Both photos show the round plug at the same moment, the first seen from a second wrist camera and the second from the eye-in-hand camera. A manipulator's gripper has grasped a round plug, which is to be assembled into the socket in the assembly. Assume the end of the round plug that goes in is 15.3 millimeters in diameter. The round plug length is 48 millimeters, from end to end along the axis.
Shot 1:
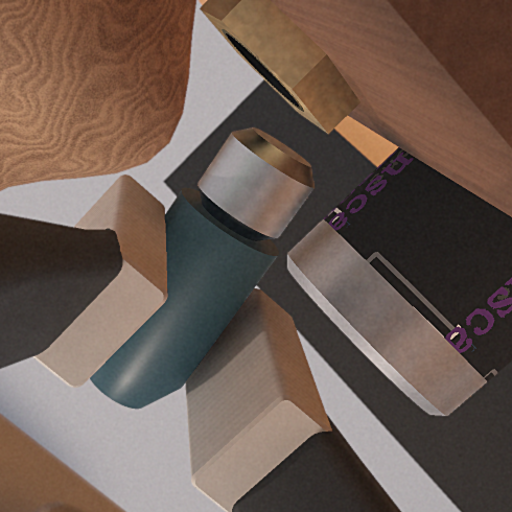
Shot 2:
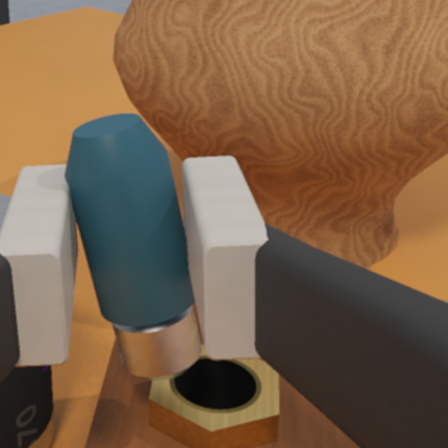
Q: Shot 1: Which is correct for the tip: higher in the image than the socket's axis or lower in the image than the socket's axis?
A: Lower

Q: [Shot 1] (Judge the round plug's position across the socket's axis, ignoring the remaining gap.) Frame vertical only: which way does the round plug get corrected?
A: Toward the top

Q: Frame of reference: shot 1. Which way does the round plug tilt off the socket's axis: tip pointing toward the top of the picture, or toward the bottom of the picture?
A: Up

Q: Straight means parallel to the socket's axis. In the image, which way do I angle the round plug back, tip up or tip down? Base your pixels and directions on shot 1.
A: Tip down

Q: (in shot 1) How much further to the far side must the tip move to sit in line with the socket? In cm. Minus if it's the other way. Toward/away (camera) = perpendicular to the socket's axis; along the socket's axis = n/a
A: -0.02

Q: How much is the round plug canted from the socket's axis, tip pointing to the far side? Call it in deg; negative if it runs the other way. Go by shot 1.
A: -7

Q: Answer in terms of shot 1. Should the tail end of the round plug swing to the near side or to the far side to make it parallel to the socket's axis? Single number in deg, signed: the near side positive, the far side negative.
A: 7
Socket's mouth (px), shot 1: (262, 70)
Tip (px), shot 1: (281, 146)
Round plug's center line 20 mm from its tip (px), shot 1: (209, 251)
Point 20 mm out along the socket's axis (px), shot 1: (169, 164)
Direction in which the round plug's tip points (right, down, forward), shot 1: [0.52, -0.80, -0.31]
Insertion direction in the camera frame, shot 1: [0.69, -0.69, -0.20]
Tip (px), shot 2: (163, 363)
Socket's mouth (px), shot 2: (215, 382)
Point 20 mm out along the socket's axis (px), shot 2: (219, 295)
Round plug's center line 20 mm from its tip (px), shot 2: (141, 271)
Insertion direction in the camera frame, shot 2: [0.03, 0.91, 0.42]
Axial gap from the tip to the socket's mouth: 0.60 cm
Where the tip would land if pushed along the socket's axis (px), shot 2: (163, 389)
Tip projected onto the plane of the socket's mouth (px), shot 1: (310, 118)

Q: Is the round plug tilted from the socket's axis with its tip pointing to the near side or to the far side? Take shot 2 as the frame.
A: Near side

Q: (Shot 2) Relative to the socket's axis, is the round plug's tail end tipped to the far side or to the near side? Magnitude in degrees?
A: Far side, 3°
